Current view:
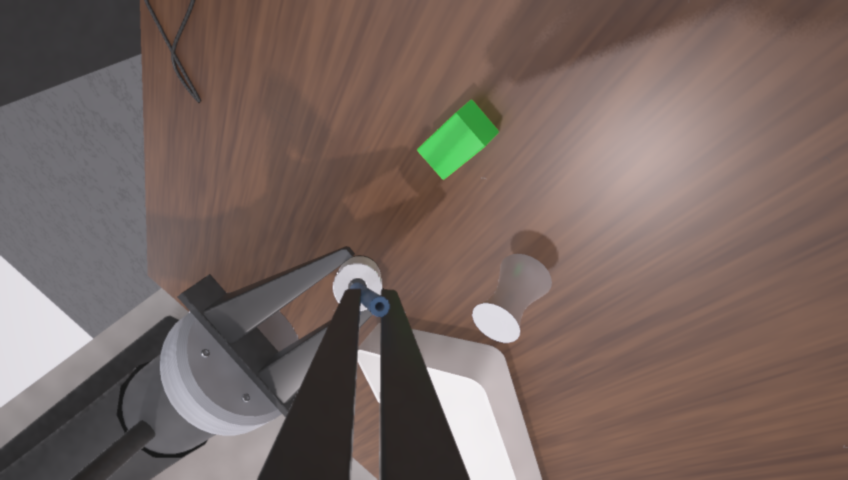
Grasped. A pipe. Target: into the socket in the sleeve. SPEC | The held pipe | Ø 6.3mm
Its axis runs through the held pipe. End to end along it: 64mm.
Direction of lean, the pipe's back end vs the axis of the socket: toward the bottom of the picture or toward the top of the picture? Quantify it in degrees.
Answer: Up, 6°
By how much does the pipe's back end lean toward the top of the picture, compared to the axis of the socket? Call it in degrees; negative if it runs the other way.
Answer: +6
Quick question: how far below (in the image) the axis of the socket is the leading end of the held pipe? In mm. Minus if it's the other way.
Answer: +0.2
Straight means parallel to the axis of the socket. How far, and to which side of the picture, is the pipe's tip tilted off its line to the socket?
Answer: 8° to the left
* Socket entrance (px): (357, 287)
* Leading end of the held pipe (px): (357, 289)
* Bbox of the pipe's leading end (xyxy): [349, 282, 364, 297]
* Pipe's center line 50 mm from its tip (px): (373, 302)
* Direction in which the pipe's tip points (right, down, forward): [-0.24, 0.01, 0.97]
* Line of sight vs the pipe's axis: 8°
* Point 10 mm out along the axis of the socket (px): (356, 291)
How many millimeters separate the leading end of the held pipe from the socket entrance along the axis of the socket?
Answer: Unclear when looking along the axis: probably 0 to 12 mm. A look from the side would settle it.
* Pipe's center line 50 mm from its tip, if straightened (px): (352, 317)
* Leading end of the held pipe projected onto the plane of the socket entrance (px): (357, 287)
